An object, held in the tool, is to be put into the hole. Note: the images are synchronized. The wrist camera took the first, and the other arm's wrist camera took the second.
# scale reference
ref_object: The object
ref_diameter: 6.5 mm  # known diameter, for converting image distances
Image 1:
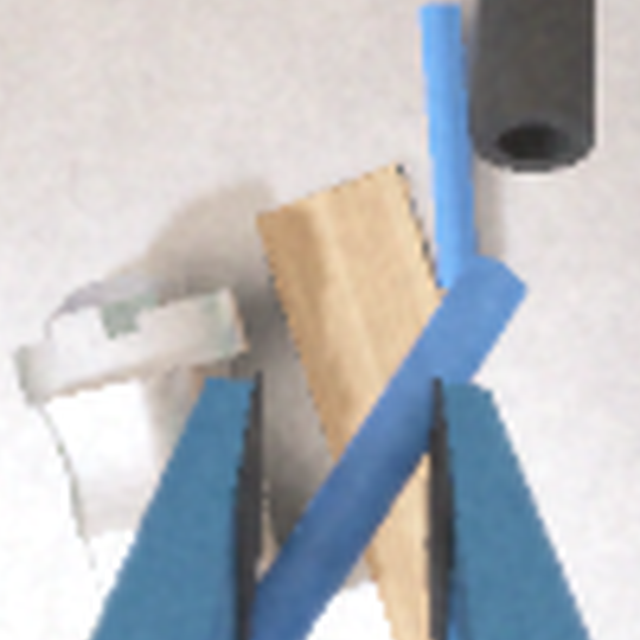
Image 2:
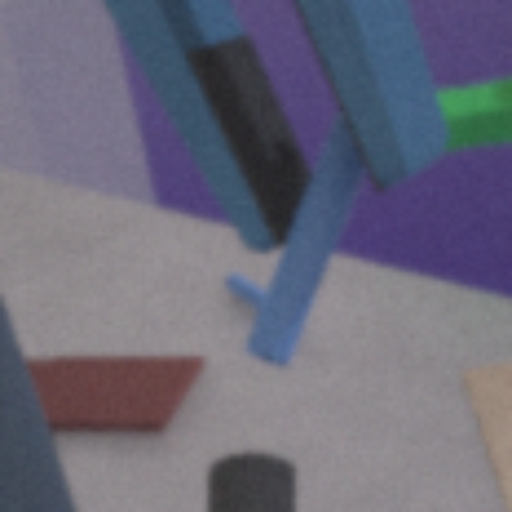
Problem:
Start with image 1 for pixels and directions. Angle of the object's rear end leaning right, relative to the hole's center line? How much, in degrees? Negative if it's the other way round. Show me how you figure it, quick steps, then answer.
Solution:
Tip at (497, 277)
30 mm back along its center line: (332, 534)
If it were straight, that would be at (489, 583)
The difference has a component of 157.3 px left
At about 11.14 px/mm, that's 157.3 / 11.14 = 14.1 mm
Its rear end leans asin(14.1 / 30) = 28° that way, so its tip points right
=> -28

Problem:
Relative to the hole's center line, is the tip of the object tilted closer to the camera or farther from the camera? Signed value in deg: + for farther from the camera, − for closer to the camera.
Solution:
4

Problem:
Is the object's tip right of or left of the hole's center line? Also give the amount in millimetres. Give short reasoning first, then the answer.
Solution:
Tip at (497, 277), hole at (533, 143)
Gap along the axis ≈ 15.7 mm
Pushed straight in, it lands at (501, 133)
Its miss has a component of 32.4 px left
Scale that way ≈ 10.16 px/mm
Offset = 32.4 / 10.16 = 3.2 mm
=> 3.2 mm left

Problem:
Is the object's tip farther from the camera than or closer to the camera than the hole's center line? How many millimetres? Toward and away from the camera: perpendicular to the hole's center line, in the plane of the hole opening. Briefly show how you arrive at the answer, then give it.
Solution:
Image 1: tip at (497, 277), hole at (533, 143)
Image 2: tip at (266, 357), hole at (252, 472)
Let g be the gap along the axis, d the offset away from image 1's camera, and s the offset to the right in image 1
s ≈ -3.2 mm
In image 1 it looks 12.6 mm out along the axis: 0.87 g + 0.5 d + 0.01 s = 12.6
In image 2 it looks 15.6 mm out along the axis: 0.9 g - 0.35 d - 0.24 s = 15.6
Solving: g = 15.7 mm, d = -2.0 mm
=> 2.0 mm closer

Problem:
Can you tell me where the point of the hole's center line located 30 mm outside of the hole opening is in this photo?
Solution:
(528, 426)

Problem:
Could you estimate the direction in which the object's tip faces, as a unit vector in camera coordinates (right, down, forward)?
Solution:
[0.53, -0.80, 0.28]

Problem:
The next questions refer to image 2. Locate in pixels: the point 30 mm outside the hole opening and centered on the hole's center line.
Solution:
(256, 281)

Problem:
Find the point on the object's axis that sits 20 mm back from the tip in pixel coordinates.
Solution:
(321, 218)

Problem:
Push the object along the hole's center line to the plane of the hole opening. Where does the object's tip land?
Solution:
(264, 461)

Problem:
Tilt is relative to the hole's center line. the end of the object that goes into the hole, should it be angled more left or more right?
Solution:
right

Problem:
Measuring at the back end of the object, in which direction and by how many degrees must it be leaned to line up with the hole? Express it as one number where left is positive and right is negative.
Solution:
+21°
